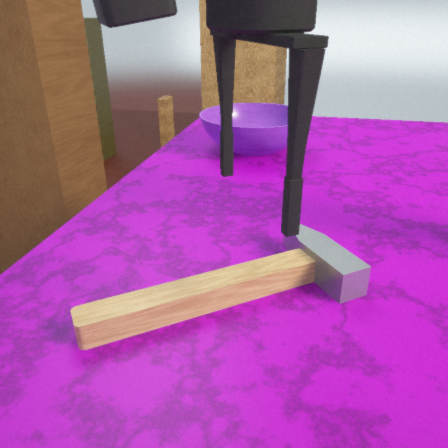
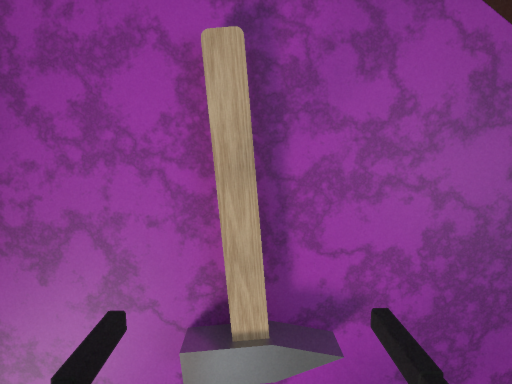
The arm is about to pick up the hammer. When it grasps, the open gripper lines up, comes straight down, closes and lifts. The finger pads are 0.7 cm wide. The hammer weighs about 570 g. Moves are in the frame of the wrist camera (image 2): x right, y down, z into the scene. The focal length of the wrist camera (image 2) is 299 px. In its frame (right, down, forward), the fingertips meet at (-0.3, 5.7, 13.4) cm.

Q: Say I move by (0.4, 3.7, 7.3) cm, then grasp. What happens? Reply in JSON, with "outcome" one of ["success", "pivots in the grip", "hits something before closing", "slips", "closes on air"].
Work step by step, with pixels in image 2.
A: Open fingertips: (178, 328) and (336, 326)
Their height above the table: 1.5 cm
Way in: clear.
The fingers overlap it by 0.6 cm from their tips.
Width at the pads: 2.7 cm
Once gripped, the pads press on it head-on.
Weight: about 570 g
Center of mass: (246, 335), 0.7 cm horizontally from the middle of where it's gripped
The pads can hold that.
Answer: {"outcome": "success"}
